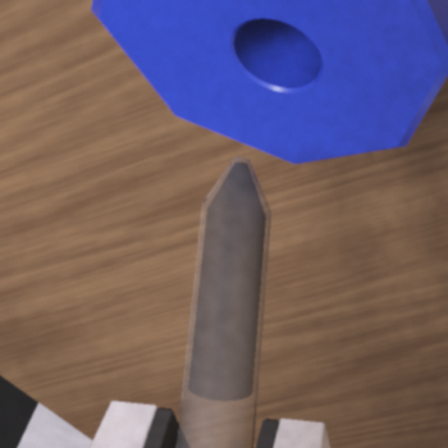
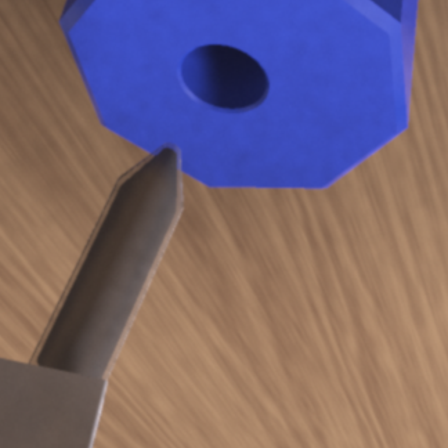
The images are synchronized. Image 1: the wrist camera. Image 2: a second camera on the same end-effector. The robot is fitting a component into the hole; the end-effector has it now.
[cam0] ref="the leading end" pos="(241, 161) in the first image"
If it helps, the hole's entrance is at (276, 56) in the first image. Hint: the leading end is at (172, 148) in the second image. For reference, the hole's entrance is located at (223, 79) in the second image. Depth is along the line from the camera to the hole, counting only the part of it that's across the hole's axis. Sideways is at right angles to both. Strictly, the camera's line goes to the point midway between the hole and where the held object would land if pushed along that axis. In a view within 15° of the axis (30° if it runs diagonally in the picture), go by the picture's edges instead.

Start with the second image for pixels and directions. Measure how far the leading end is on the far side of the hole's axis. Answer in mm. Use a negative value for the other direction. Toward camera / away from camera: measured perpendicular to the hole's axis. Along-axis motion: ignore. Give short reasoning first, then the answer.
The second image: leading end at (172, 148), hole at (223, 79)
The first image: leading end at (241, 161), hole at (276, 56)
Let g be the gap along the axis, d the offset away from the second image's camera, and s the offset to the right in the second image
s ≈ -5.0 mm
In the second image it looks 11.2 mm out along the axis: 0.7 g + 0.71 d + 0.01 s = 11.2
In the first image it looks 16.4 mm out along the axis: 0.69 g - 0.27 d - 0.68 s = 16.4
Solving: g = 18.1 mm, d = -2.0 mm
Answer: -2.0
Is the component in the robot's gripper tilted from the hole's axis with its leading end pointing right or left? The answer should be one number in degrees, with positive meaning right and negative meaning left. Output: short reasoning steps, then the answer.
Leading end at (172, 148)
30 mm back along its center line: (91, 322)
If it were straight, that would be at (130, 319)
The difference has a component of 38.7 px left
At about 8.04 px/mm, that's 38.7 / 8.04 = 4.8 mm
Its back end leans asin(4.8 / 30) = 9° that way, so its leading end points right
Answer: 9
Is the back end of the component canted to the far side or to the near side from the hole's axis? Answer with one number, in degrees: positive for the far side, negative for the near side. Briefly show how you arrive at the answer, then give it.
If it were straight, the component would be seen about 49° from end-on
It's seen about 57° from end-on
Its back end leans 57 - 49 = 8° to the far side, so its leading end points to the near side
Answer: 8
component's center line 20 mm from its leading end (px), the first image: (230, 277)
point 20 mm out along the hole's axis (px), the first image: (246, 147)
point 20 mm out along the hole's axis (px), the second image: (202, 175)
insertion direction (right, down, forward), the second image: [0.05, -0.84, 0.54]
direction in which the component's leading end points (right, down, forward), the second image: [0.24, -0.85, 0.47]
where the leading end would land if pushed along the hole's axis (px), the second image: (193, 61)
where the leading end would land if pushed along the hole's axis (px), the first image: (268, 80)
